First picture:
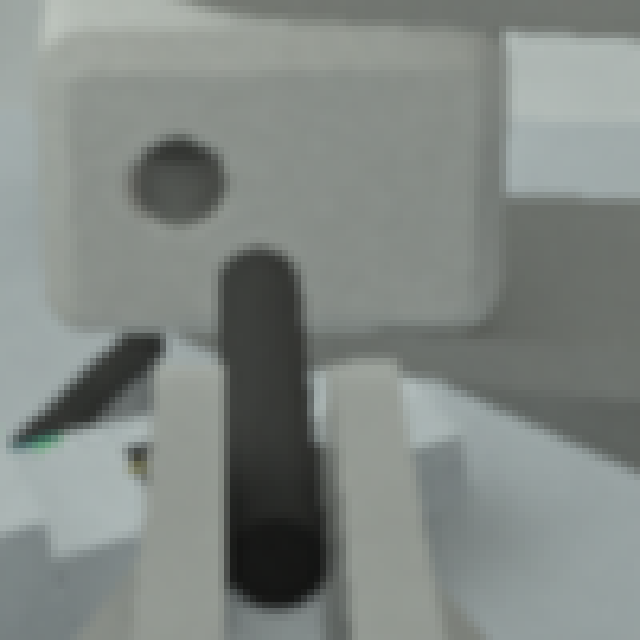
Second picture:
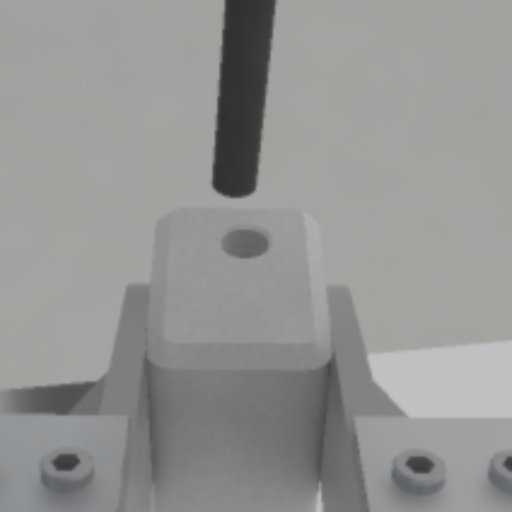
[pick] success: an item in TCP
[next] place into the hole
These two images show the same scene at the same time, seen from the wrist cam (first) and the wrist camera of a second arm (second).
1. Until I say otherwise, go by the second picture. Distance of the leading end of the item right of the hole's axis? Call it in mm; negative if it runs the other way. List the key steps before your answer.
Leading end at (234, 184), hole at (244, 240)
Gap along the axis ≈ 10.4 mm
Pushed straight in, it lands at (232, 265)
Its miss has a component of 11.6 px left
Scale that way ≈ 9.11 px/mm
Offset = 11.6 / 9.11 = 1.3 mm
Answer: -1.3
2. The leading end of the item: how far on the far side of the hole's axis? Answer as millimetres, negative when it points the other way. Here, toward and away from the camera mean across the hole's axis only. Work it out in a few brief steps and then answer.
The second picture: leading end at (234, 184), hole at (244, 240)
The first picture: leading end at (258, 286), hole at (179, 185)
Let g be the gap along the axis, d the offset away from the second picture's camera, and s the offset to the right in the second picture
s ≈ -1.3 mm
In the second picture it looks 5.7 mm out along the axis: 0.8 g + 0.6 d = 5.7
In the first picture it looks 4.4 mm across the axis (right is positive): -1.0 d - 0.02 s = 4.4
Solving: g = 10.4 mm, d = -4.4 mm
Answer: -4.4
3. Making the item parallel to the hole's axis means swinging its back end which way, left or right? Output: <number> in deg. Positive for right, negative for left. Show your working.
Leading end at (234, 184)
10 mm back along its center line: (241, 98)
If it were straight, that would be at (235, 97)
The difference has a component of 6.2 px right
At about 10.47 px/mm, that's 6.2 / 10.47 = 0.6 mm
Its back end leans asin(0.6 / 10) = 3° that way, so its leading end points left
Answer: -3
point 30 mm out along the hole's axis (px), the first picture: (172, 440)
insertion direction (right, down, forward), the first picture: [0.01, -0.48, 0.87]
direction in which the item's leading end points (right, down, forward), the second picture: [-0.06, 0.74, 0.67]
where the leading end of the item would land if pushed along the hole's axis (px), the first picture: (256, 207)
